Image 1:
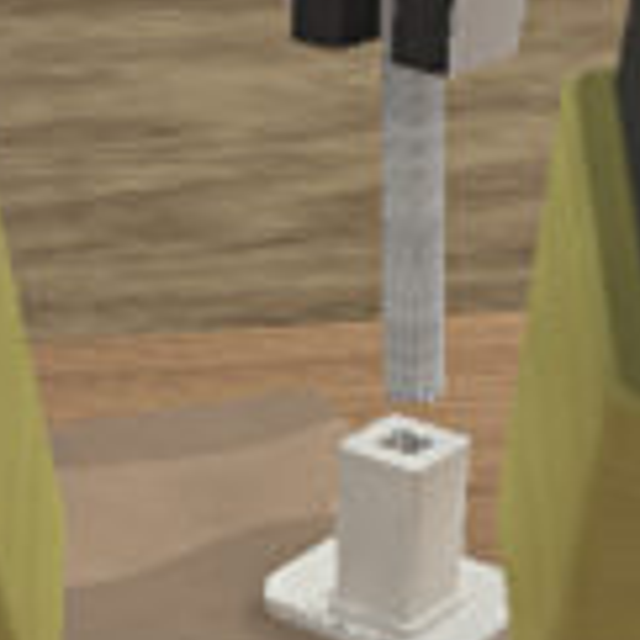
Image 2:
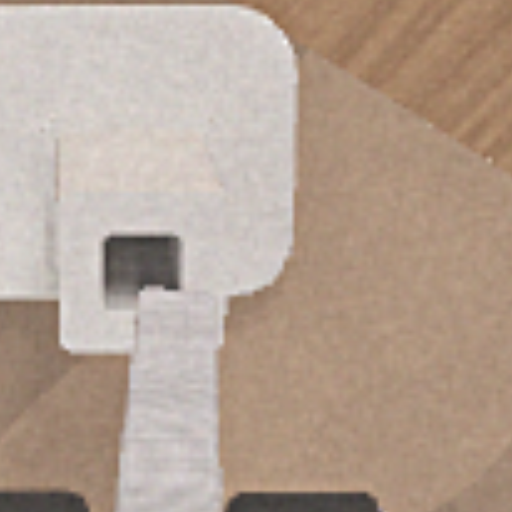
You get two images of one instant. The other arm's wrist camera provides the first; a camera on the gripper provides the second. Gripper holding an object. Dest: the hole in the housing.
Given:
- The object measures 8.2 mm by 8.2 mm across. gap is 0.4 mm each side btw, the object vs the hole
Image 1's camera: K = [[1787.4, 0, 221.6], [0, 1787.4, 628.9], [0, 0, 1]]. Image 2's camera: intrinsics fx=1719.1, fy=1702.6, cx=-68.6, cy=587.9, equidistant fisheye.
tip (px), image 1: (414, 396)
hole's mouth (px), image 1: (404, 442)
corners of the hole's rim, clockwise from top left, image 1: (371, 443), (398, 428), (437, 440), (410, 456)
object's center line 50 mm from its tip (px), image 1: (412, 123)
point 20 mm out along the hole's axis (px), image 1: (410, 343)
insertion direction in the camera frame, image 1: [0.00, 0.86, 0.52]
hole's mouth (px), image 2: (142, 272)
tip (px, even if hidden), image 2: (175, 324)
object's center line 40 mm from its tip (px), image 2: (169, 476)
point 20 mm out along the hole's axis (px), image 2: (150, 331)
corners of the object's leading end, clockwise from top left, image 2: (142, 291), (211, 294), (208, 358), (140, 355)
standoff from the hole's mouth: 11.0 mm
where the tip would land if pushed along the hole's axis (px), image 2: (169, 293)
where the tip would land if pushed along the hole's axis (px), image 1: (411, 450)
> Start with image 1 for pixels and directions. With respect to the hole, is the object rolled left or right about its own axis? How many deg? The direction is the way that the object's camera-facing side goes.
left, 1.3°
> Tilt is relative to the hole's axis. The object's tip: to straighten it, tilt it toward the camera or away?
Away, by 2.3°.
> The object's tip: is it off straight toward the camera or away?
Toward, by 2.3°.
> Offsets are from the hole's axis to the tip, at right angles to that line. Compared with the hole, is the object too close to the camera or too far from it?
Too close
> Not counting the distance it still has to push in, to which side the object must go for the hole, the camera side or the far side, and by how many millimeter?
To the far side, 3.7 mm.
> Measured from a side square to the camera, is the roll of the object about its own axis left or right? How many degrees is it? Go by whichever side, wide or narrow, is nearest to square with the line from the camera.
Unclear from this view: somewhere between 45.0° left and 11.0° right. I'd look again from closer, or from another side.
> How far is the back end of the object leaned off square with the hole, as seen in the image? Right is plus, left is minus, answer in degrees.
-3.5°
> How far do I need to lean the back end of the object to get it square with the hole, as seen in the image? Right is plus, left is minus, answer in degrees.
3.5°
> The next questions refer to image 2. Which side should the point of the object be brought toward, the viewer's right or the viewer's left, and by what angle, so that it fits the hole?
The viewer's left, 4.1°
